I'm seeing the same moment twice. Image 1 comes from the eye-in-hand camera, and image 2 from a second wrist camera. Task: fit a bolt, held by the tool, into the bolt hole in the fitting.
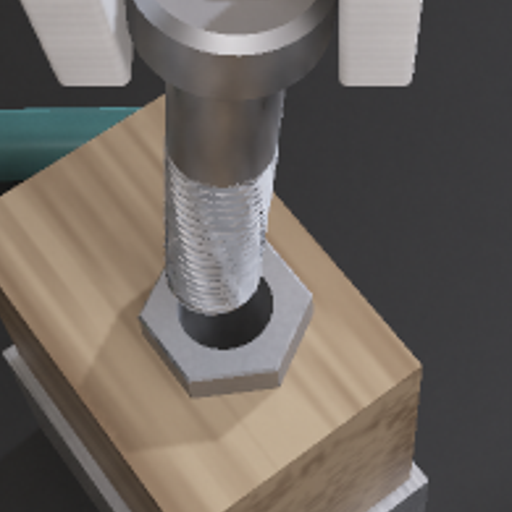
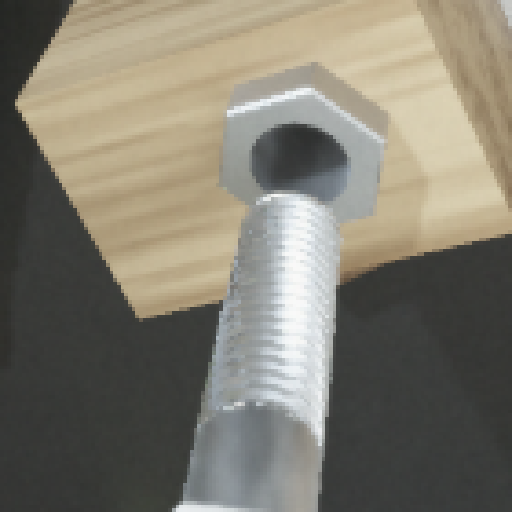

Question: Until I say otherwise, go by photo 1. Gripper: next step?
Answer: Swing the bolt's tail end 6° to the left and 3° further from the camera, pivoting on its leading end. Shift the bolt 1 mm to the right and 1 mm further from the camera. Then slide it straight in.
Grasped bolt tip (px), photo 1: (212, 271)
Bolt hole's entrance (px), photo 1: (225, 304)
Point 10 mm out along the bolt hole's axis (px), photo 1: (219, 271)
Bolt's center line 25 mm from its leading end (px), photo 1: (218, 179)
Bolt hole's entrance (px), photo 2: (299, 166)
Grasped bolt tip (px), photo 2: (291, 233)
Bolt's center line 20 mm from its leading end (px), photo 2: (273, 348)
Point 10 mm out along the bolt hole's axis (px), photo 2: (287, 218)
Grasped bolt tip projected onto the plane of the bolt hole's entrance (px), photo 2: (304, 172)
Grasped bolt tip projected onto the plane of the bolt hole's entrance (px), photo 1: (219, 310)
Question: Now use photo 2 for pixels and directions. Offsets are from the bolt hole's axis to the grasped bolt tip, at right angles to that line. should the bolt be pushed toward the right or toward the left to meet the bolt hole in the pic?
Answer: toward the left
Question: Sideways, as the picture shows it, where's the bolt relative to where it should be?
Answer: Too far right
